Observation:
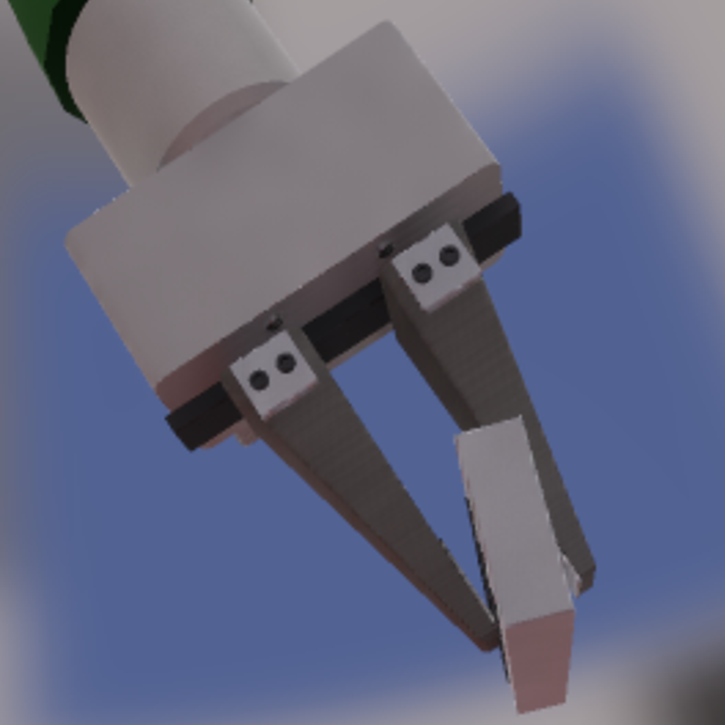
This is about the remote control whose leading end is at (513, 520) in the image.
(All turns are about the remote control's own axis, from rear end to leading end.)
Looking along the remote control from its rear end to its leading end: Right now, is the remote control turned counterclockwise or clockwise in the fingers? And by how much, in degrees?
Counterclockwise, 18 degrees
